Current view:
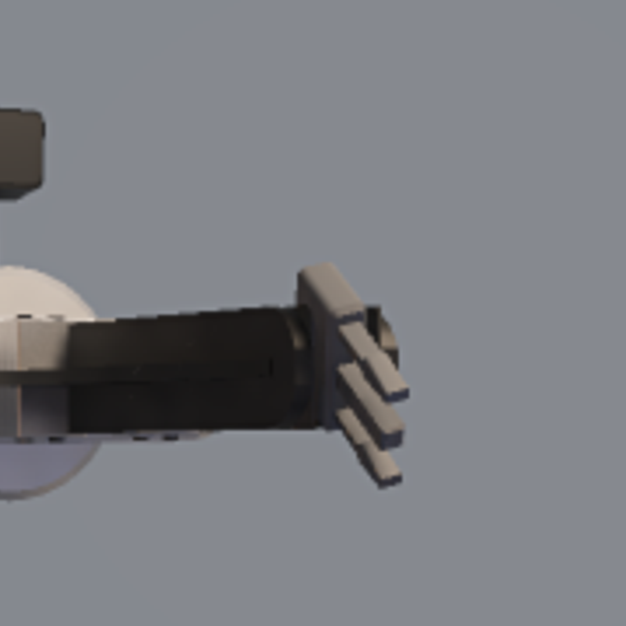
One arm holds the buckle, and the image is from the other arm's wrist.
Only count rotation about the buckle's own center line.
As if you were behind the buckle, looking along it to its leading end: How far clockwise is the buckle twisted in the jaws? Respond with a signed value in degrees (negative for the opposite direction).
+18
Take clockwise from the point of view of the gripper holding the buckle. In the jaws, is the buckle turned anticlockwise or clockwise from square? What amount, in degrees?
18° clockwise
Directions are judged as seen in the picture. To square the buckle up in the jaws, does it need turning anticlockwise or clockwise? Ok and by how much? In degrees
18° clockwise
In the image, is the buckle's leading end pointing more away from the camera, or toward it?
toward
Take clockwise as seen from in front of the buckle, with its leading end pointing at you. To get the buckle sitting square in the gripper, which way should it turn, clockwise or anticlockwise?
clockwise
